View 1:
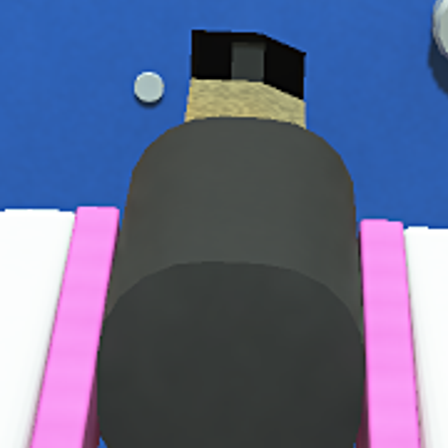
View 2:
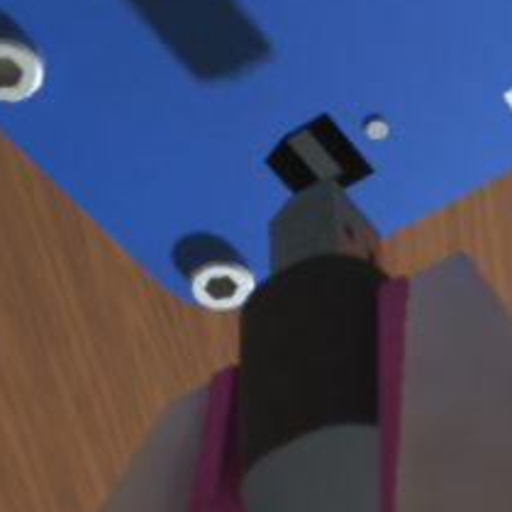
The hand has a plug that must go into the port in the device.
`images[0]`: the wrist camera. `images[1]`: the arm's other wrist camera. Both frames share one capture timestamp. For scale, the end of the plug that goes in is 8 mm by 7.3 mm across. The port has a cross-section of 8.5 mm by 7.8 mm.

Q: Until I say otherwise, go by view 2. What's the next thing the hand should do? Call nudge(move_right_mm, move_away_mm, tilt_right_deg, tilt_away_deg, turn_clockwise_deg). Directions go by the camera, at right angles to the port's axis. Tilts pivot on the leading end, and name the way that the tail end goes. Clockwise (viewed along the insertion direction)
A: nudge(0.0, -0.2, 0, 0, 0)
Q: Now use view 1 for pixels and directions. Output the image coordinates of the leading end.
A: (246, 137)
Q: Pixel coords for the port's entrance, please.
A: (246, 90)
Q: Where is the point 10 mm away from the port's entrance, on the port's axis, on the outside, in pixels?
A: (242, 150)
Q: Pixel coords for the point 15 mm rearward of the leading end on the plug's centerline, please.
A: (239, 246)
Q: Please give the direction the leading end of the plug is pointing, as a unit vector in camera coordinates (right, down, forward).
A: [0.01, -0.33, 0.94]
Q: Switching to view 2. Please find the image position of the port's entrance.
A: (316, 162)
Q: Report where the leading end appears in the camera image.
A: (320, 221)
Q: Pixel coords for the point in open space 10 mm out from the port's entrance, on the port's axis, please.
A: (321, 231)
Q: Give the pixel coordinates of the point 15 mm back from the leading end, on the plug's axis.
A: (331, 343)
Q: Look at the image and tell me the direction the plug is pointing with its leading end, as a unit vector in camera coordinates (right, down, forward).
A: [-0.08, -0.60, 0.80]
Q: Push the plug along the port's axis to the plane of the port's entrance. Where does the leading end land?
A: (315, 164)
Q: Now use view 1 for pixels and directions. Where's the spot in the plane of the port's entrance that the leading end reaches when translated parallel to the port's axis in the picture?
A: (249, 88)
